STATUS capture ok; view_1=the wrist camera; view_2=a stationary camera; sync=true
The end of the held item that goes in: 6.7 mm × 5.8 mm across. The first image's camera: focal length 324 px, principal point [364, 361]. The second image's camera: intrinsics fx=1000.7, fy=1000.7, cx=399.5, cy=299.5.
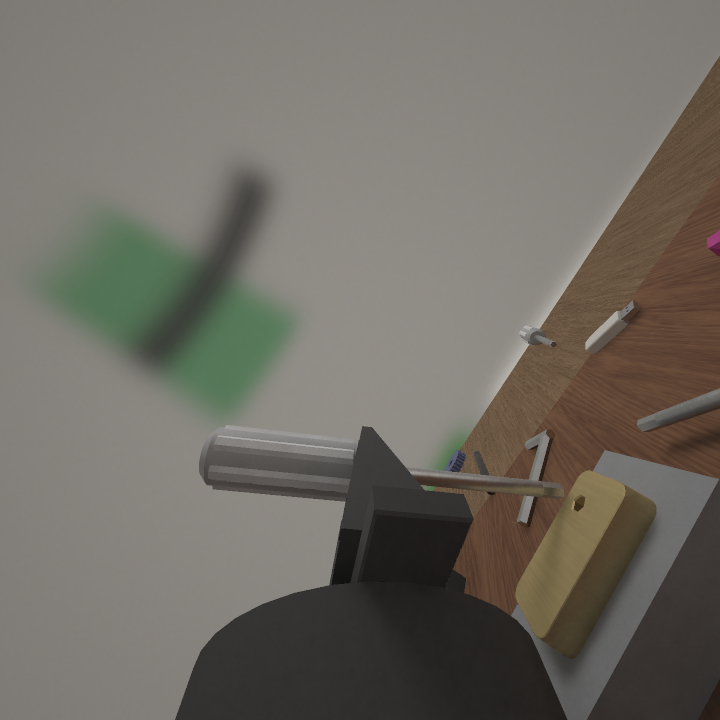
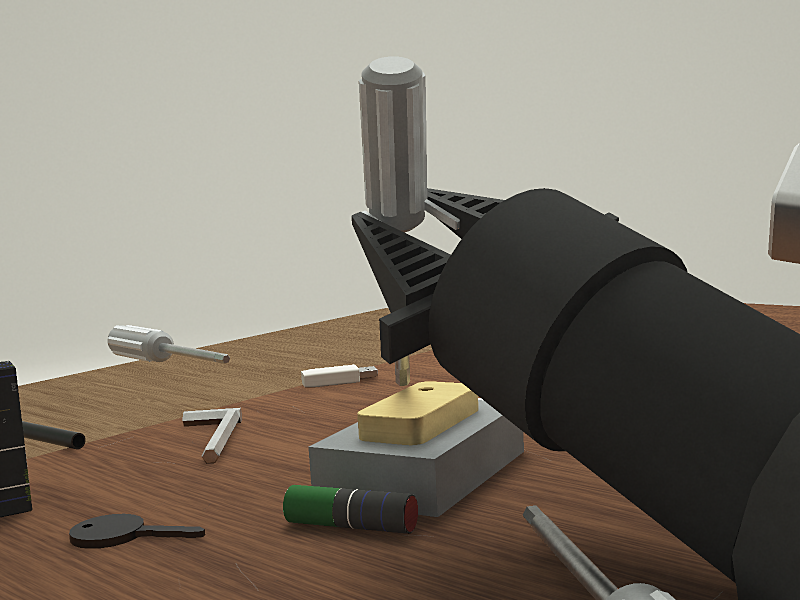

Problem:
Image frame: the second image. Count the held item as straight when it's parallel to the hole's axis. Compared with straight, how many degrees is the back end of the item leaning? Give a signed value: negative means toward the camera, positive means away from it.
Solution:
-28°
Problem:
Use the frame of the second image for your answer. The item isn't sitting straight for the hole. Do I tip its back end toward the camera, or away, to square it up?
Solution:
Away
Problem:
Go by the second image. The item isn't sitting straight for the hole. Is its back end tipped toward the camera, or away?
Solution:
Toward
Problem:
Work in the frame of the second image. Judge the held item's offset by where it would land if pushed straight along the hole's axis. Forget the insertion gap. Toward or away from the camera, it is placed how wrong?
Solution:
Too far away from the camera
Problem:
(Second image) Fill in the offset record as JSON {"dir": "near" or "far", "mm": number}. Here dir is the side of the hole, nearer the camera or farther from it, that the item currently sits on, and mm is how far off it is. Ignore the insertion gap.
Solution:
{"dir": "far", "mm": 6.0}
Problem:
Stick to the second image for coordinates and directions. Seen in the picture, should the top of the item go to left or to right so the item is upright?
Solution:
left
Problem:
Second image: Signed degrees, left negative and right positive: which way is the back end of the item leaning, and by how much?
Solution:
+2°
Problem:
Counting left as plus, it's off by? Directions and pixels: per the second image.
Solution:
10.2 mm
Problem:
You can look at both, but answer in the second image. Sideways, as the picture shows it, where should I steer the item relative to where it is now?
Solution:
Further right
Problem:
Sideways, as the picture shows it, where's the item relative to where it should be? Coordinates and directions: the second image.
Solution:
Too far left
